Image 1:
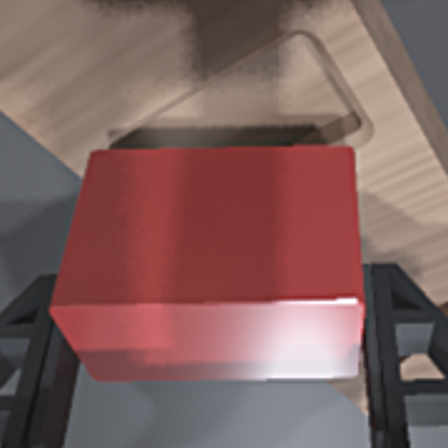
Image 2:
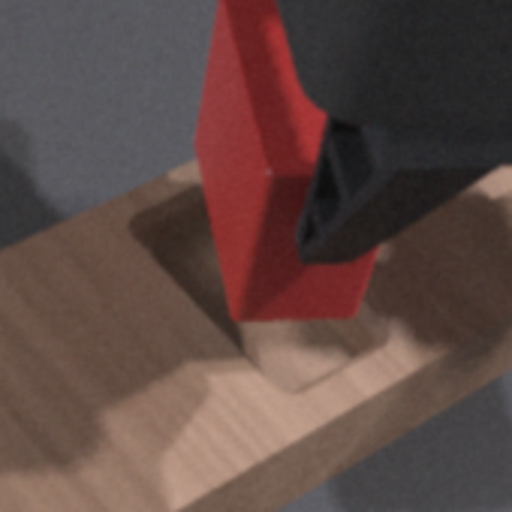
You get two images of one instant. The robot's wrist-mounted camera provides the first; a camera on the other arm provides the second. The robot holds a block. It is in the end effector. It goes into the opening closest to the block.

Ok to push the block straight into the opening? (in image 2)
Not yet. Turn the block 29° counterclockwise, as seen from its tail end. Then slide it straight in.

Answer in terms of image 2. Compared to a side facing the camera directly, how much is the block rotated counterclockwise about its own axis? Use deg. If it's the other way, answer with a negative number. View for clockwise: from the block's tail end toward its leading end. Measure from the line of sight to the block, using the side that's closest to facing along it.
20
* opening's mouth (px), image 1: (233, 144)
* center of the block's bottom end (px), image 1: (229, 194)
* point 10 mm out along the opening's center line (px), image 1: (231, 185)
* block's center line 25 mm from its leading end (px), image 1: (219, 319)
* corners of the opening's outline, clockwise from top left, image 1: (102, 154), (304, 38), (366, 134), (180, 224)
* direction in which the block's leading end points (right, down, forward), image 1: [-0.02, -0.85, 0.53]
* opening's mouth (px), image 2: (256, 278)
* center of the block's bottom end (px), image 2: (271, 226)
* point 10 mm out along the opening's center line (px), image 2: (268, 236)
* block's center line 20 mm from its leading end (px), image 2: (296, 126)
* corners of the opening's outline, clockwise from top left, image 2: (134, 224), (227, 179), (382, 334), (288, 388)
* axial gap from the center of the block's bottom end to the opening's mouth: 12.3 mm
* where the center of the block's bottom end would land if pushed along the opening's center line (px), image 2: (257, 278)
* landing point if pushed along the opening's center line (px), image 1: (232, 144)

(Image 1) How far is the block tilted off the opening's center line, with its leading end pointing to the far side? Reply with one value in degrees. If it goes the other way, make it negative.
-1
